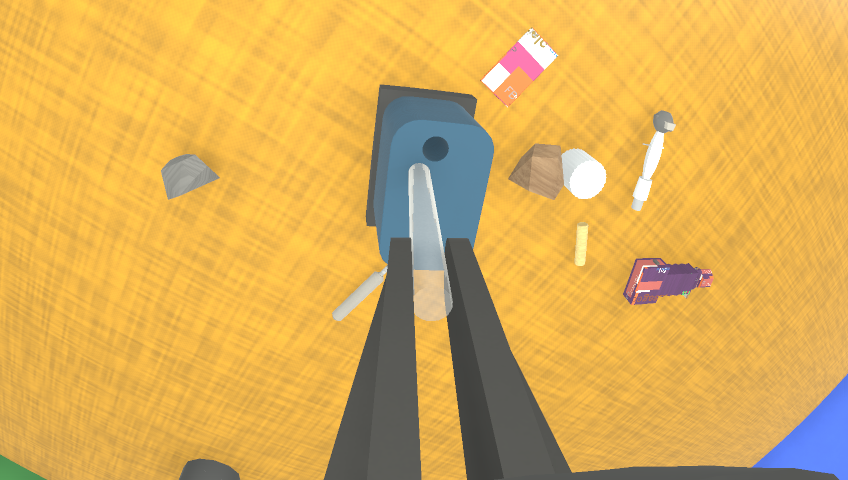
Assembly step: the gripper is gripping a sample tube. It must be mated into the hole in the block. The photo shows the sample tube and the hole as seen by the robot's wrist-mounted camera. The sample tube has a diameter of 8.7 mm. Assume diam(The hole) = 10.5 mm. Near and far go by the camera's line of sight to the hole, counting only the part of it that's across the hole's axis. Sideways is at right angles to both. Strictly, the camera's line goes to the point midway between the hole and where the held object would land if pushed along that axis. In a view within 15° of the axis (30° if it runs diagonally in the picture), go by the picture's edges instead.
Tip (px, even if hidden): [419, 172]
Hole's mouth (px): [435, 149]
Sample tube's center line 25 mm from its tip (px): [421, 193]
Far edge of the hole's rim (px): [440, 160]
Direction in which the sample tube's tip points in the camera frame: [-0.04, -0.42, 0.91]
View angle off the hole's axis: 21°
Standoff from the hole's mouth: 1 mm
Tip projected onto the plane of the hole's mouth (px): [418, 172]
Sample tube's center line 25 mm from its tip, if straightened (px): [429, 199]
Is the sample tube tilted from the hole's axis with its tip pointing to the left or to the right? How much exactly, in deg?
4° right
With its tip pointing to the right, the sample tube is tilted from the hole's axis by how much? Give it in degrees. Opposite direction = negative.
4
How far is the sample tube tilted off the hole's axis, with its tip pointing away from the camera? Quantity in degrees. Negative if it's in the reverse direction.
7
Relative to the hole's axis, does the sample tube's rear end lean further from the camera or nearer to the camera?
Nearer
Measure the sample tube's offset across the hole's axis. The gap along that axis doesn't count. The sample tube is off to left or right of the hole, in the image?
Left
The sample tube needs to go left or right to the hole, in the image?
Right
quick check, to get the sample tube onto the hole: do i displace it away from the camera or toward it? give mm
toward the camera, 6 mm
